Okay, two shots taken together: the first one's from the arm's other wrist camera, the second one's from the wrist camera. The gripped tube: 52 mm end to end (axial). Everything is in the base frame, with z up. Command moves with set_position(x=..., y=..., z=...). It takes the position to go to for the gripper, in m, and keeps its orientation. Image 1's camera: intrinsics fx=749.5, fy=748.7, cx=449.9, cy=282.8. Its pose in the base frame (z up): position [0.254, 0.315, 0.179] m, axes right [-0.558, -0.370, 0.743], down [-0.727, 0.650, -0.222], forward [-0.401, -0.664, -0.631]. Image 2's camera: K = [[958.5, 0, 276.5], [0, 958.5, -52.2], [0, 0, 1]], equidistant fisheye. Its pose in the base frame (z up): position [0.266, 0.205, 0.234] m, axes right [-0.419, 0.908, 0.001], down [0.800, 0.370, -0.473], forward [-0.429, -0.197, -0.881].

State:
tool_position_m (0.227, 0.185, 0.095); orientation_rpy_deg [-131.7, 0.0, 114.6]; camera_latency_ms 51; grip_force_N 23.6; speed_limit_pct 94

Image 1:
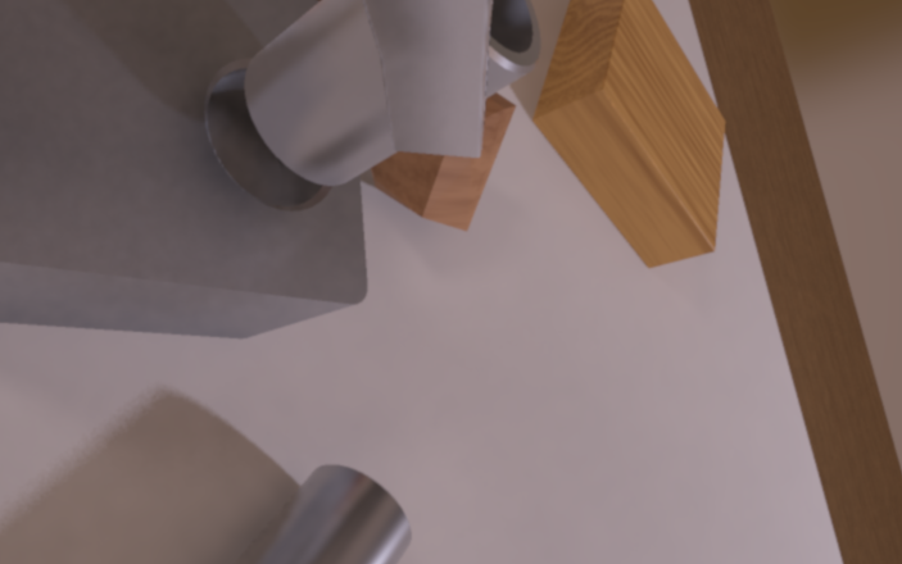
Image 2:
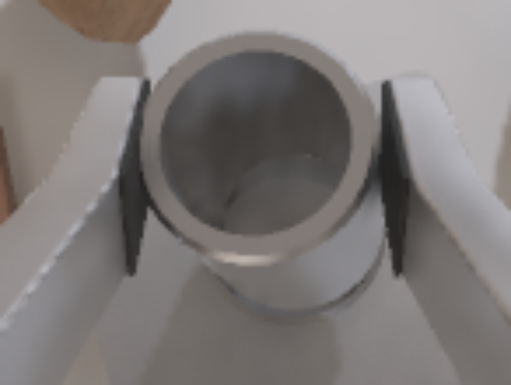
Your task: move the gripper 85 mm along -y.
set_position(x=0.227, y=0.100, z=0.095)
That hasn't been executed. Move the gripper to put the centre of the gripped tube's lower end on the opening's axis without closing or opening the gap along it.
set_position(x=0.227, y=0.185, z=0.095)
